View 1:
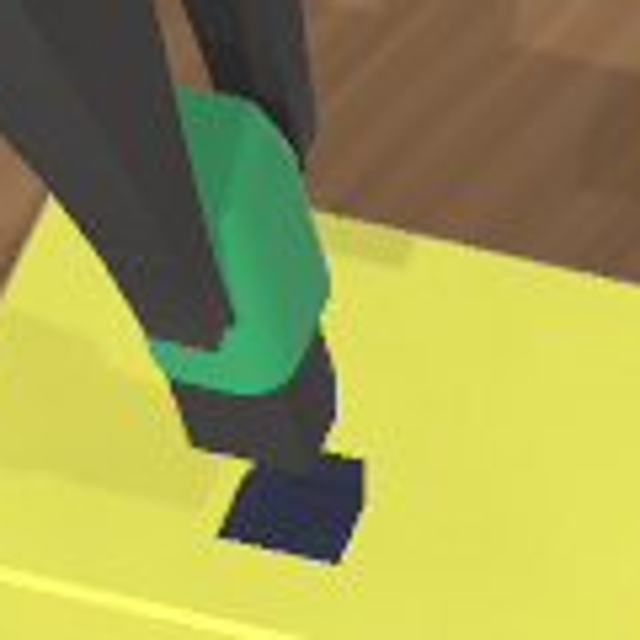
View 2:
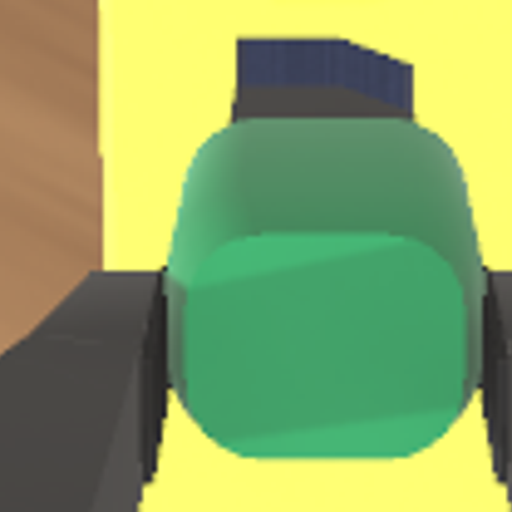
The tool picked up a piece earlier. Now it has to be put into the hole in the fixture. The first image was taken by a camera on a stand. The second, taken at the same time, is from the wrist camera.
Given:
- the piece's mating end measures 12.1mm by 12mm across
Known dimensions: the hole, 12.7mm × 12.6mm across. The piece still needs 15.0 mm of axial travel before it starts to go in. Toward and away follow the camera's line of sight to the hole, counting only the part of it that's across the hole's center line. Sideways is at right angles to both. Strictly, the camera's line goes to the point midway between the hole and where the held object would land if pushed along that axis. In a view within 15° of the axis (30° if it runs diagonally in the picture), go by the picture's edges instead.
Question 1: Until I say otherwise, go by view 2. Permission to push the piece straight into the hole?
Yes. It's lined up and straight, so slide it straight in.
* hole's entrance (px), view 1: (299, 500)
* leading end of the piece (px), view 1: (273, 414)
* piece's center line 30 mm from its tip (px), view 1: (212, 227)
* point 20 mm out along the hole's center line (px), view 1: (261, 383)
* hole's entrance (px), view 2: (324, 124)
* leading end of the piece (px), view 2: (324, 174)
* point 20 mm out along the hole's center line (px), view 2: (324, 188)
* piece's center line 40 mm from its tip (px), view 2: (324, 343)
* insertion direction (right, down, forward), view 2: [0.00, -0.21, 0.98]
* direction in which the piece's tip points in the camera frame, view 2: [0.00, -0.21, 0.98]
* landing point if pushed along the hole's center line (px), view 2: (324, 127)
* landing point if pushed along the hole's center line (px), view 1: (301, 500)
